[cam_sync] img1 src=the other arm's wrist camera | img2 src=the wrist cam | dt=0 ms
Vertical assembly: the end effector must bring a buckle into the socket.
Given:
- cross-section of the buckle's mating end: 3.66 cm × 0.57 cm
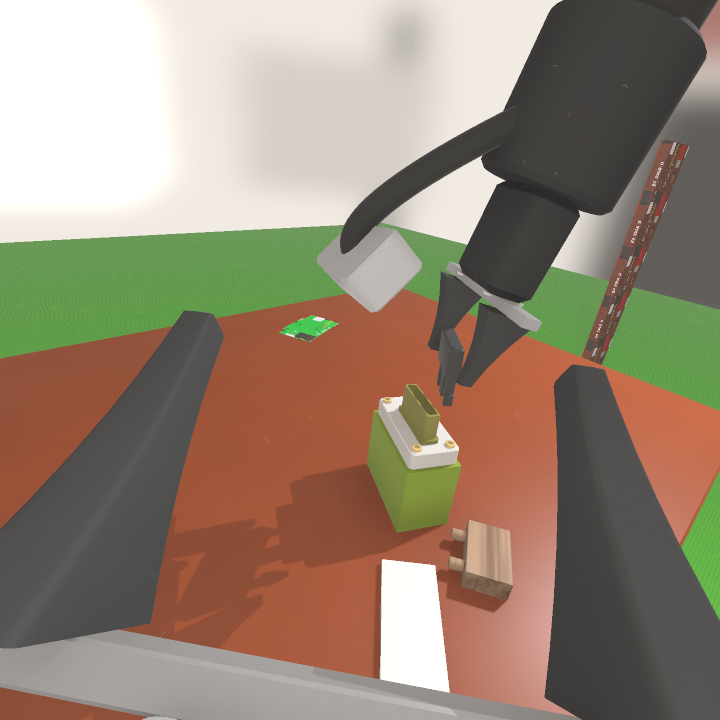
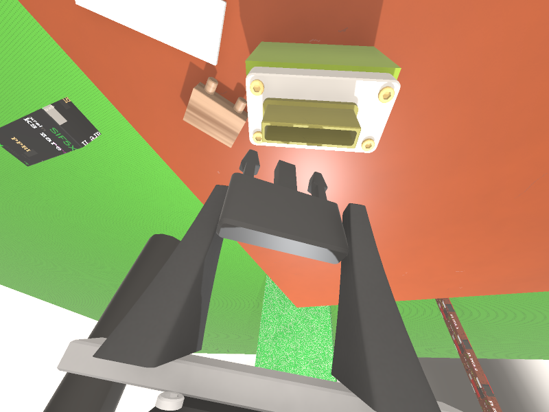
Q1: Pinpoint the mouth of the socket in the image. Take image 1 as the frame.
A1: (421, 398)
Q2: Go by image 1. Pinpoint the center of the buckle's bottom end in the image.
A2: (443, 394)
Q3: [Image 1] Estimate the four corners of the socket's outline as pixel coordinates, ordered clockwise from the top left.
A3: (407, 385), (415, 384), (438, 414), (428, 415)
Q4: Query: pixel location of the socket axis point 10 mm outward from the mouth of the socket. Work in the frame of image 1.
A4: (424, 386)
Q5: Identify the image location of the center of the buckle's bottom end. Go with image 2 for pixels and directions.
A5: (284, 167)
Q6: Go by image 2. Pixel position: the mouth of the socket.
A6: (309, 135)
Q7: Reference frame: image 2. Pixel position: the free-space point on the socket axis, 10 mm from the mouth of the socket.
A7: (309, 148)
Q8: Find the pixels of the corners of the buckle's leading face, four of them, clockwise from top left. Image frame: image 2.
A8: (249, 148), (322, 173), (316, 183), (245, 160)
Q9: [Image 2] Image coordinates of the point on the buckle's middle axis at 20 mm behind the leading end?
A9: (285, 199)
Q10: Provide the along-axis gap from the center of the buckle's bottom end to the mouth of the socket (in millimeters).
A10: 8.7
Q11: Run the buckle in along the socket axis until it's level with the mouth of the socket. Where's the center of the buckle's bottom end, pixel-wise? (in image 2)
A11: (286, 156)
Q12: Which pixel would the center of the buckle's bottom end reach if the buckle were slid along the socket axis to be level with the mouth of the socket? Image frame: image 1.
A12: (441, 405)
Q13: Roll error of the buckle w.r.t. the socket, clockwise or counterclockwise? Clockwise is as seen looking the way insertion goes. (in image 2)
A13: Clockwise
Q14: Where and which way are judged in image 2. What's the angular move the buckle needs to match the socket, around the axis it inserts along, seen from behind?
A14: 19 degrees counterclockwise
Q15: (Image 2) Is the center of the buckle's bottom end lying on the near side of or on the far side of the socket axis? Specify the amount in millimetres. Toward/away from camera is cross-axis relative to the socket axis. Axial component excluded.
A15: 10.0 mm to the far side
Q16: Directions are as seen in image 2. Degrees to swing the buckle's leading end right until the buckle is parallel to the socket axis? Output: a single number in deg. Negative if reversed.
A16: 4
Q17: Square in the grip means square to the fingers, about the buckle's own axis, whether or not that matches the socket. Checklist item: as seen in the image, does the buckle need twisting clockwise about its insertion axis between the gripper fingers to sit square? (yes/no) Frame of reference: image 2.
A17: No
